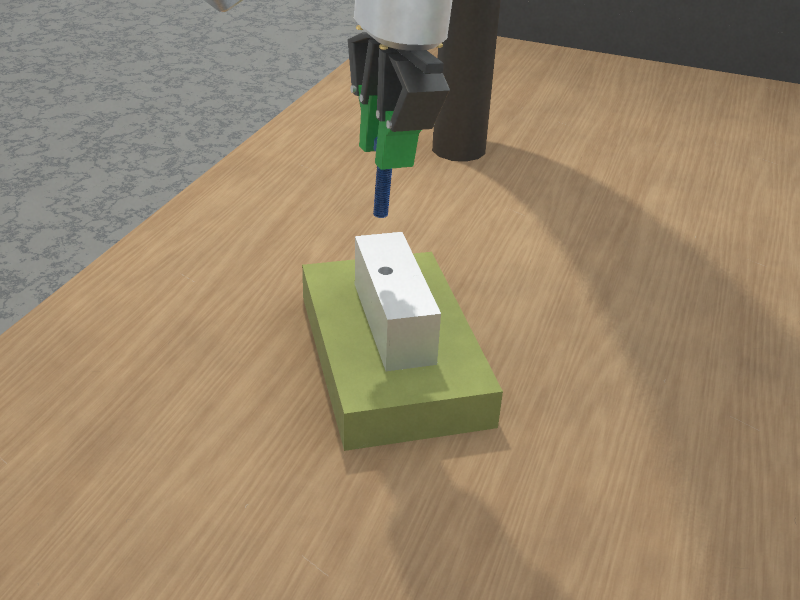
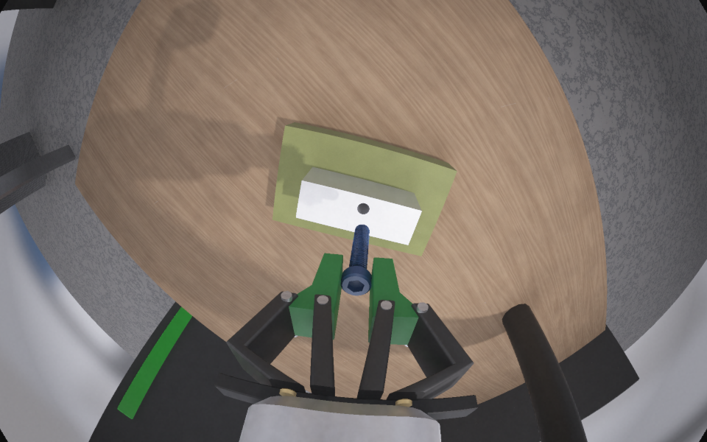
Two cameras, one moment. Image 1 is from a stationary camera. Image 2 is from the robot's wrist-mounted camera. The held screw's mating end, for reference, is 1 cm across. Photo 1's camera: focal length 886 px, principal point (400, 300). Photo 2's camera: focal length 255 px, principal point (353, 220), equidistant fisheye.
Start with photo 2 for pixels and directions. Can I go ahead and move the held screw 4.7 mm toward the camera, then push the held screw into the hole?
No. That move goes the wrong way. Tilt the held screw's tail end 3° toward the camera, pivoting on its tip. Shift the held screw 4.7 mm away from the camera. Then guide it straight in.
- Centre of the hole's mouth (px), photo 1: (385, 270)
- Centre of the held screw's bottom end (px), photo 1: (380, 214)
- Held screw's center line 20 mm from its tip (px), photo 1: (382, 187)
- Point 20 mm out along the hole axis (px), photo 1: (386, 245)
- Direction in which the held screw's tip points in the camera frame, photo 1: [-0.09, 0.81, 0.58]
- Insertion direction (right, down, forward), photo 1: [-0.04, 0.82, 0.58]
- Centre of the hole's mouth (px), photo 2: (363, 208)
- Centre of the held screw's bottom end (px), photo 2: (362, 230)
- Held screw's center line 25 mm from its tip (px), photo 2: (359, 252)
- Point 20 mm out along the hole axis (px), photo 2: (362, 219)
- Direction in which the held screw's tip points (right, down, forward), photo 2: [0.09, -0.49, 0.86]
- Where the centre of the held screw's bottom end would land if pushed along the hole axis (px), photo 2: (364, 203)
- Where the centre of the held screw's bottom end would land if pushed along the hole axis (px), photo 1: (379, 272)
